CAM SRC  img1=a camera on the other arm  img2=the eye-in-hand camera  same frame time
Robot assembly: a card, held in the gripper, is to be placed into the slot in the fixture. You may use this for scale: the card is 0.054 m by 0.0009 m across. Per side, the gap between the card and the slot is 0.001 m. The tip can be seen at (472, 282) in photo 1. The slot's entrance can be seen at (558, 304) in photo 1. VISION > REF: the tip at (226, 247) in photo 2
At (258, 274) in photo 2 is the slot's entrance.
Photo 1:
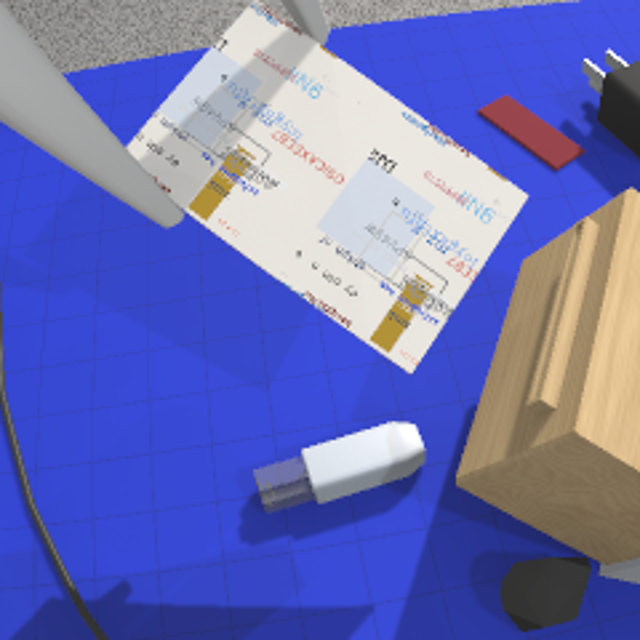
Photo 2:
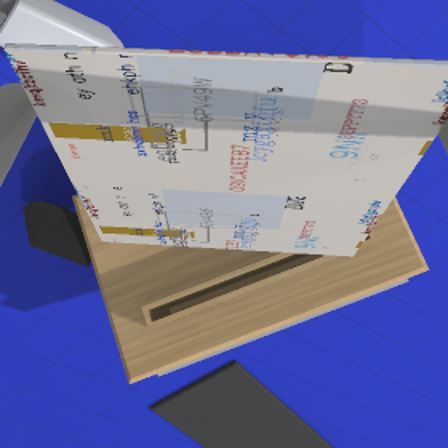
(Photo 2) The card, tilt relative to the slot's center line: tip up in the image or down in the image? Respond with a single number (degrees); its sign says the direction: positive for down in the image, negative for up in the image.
11
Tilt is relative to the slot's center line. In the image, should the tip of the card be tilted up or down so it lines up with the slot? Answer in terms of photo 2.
up
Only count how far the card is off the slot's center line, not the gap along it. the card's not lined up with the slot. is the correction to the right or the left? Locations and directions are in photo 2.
to the right
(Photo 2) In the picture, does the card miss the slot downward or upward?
It misses upward in the picture.
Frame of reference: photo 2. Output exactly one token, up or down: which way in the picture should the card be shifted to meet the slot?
down
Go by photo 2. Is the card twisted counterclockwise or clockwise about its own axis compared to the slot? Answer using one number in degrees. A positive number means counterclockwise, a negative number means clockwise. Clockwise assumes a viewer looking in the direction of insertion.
-23
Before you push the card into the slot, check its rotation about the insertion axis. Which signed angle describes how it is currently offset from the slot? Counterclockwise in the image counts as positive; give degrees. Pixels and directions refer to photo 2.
-23°
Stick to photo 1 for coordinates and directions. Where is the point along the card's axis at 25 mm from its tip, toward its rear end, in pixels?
(387, 221)
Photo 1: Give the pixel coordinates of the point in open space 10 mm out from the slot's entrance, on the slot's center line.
(528, 282)
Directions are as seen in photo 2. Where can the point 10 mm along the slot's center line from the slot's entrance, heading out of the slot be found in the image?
(257, 273)
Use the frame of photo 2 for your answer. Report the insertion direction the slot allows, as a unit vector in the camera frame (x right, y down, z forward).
[0.15, 0.32, 0.94]
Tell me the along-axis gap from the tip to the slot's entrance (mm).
20.9
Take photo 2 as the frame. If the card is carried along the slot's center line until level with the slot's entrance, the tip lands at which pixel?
(232, 252)
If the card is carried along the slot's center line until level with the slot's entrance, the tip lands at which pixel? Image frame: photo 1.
(538, 326)
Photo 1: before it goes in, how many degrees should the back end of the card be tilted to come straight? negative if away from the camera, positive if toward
+12°
